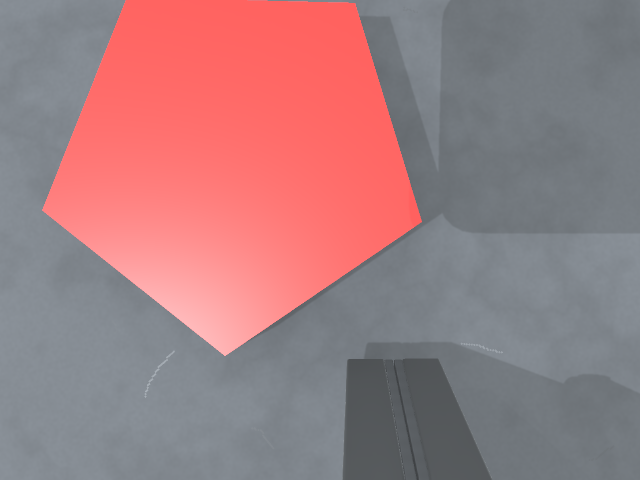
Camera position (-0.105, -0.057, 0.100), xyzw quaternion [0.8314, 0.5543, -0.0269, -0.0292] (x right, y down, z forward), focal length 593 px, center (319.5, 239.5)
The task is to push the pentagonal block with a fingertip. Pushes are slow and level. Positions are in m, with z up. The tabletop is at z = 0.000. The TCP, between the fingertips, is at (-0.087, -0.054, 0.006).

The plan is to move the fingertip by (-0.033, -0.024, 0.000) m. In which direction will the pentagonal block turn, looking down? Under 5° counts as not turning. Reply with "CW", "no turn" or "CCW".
CW
